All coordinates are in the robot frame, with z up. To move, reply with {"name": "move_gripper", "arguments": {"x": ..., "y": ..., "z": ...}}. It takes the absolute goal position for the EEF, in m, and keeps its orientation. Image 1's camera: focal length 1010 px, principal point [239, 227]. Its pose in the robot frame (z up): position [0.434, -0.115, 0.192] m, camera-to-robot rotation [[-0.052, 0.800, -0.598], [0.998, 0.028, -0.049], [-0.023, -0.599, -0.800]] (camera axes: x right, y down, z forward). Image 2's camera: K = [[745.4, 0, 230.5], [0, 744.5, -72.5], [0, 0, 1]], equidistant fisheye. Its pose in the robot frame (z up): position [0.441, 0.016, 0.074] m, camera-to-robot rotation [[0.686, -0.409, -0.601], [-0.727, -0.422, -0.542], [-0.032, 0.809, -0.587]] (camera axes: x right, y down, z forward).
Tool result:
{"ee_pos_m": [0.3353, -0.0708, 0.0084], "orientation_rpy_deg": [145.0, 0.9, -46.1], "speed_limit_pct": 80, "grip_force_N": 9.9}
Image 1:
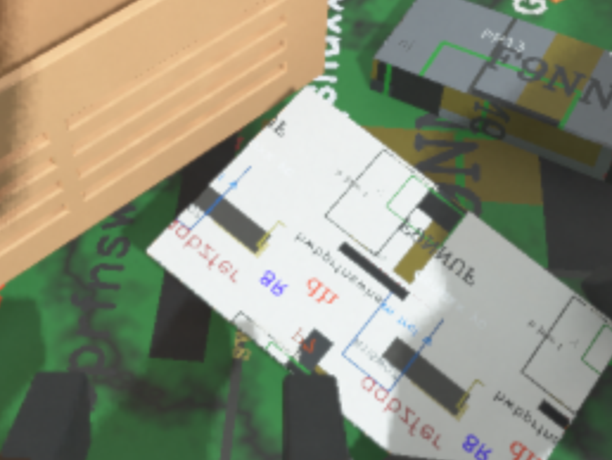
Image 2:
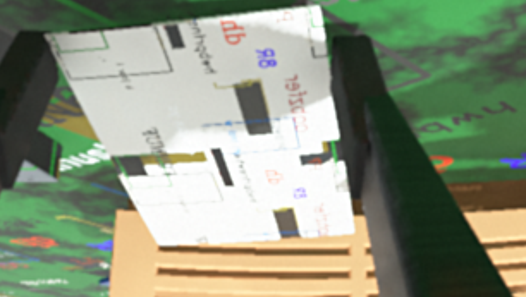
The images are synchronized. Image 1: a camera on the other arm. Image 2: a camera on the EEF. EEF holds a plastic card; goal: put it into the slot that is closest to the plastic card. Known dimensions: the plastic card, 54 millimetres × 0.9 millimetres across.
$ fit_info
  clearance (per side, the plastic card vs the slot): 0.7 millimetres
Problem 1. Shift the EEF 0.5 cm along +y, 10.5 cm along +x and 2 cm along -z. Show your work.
Now at [0.3353, -0.0708, 0.0084]
Move by [0.1050, 0.0050, -0.0200]
x: 0.3353 + 0.1050 = 0.4403
y: -0.0708 + 0.0050 = -0.0658
z: 0.0084 - 0.0200 = -0.0116
So: {"name": "move_gripper", "arguments": {"x": 0.4403, "y": -0.0658, "z": -0.0116}}

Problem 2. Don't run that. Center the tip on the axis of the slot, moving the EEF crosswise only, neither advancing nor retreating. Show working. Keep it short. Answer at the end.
Now at [0.3353, -0.0708, 0.0084]
Move by [0.0000, 0.0000, 0.0003]
x: 0.3353 + 0.0000 = 0.3353
y: -0.0708 + 0.0000 = -0.0708
z: 0.0084 + 0.0003 = 0.0087
So: {"name": "move_gripper", "arguments": {"x": 0.3353, "y": -0.0708, "z": 0.0087}}
